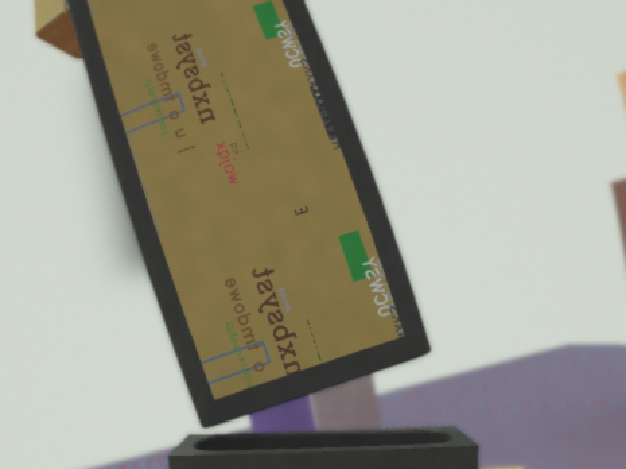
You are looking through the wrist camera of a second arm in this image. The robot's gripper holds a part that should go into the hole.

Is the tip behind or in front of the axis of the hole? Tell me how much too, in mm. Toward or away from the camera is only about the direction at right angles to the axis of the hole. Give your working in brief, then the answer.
Tip at (316, 388), hole at (322, 440)
Gap along the axis ≈ 9.1 mm
Pushed straight in, it lands at (317, 433)
Its miss has a component of 7.1 px away from the viewer
Scale that way ≈ 1.12 px/mm
Offset = 7.1 / 1.12 = 6.3 mm
Final answer: 6.3 mm behind

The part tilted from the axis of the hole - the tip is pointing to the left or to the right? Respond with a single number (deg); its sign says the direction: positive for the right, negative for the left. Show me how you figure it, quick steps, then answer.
Tip at (316, 388)
50 mm back along its center line: (236, 154)
If it were straight, that would be at (307, 141)
The difference has a component of 71.3 px to the left
At about 5.0 px/mm, that's 71.3 / 5.0 = 14.3 mm
Its rear end leans asin(14.3 / 50) = 17° that way, so its tip points to the right
Final answer: 17
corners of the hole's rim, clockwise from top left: (200, 437), (443, 429), (456, 442), (189, 450)
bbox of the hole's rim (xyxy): [189, 429, 456, 450]
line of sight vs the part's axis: 82°
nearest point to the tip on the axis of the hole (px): (321, 393)
